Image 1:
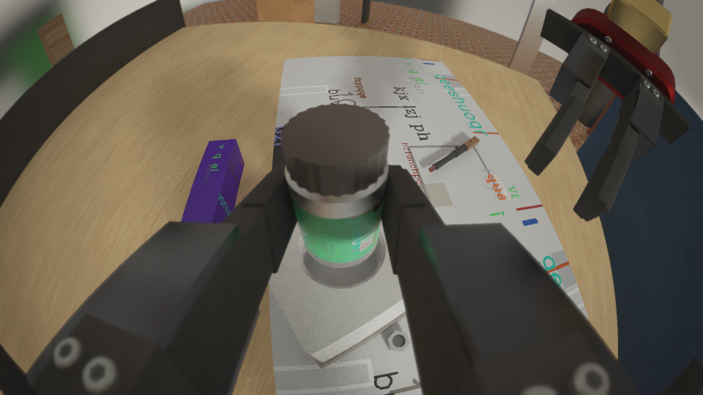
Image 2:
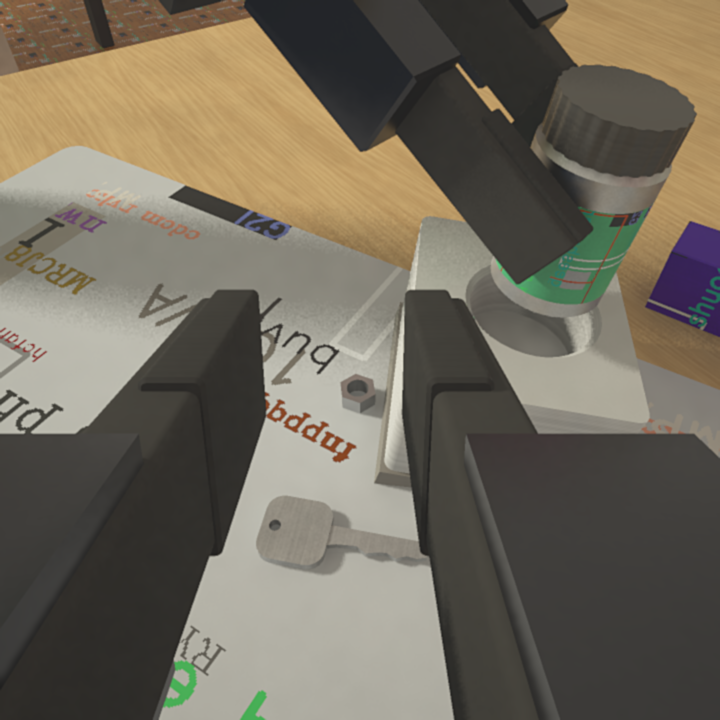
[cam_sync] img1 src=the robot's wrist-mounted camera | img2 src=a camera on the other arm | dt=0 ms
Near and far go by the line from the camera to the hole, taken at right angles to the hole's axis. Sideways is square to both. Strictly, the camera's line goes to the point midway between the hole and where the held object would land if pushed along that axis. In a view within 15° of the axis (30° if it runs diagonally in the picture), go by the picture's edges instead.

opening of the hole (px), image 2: (533, 306)
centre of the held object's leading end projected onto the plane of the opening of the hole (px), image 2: (533, 306)

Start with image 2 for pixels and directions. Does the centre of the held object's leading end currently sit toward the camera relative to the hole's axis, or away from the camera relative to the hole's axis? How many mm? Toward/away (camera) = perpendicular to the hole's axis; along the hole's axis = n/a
0 mm
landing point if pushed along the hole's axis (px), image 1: (341, 247)
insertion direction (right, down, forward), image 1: [0.00, 0.65, 0.76]
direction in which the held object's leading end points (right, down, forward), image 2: [-0.11, 0.65, 0.75]
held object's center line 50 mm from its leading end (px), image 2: (608, 135)
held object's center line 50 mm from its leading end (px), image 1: (335, 155)
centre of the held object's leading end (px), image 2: (544, 282)
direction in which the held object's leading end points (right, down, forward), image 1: [0.00, 0.65, 0.76]
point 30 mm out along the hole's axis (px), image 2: (565, 232)
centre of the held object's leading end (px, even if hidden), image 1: (340, 236)
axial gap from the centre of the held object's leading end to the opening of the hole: 11 mm
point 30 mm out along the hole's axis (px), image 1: (339, 211)
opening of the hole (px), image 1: (341, 247)
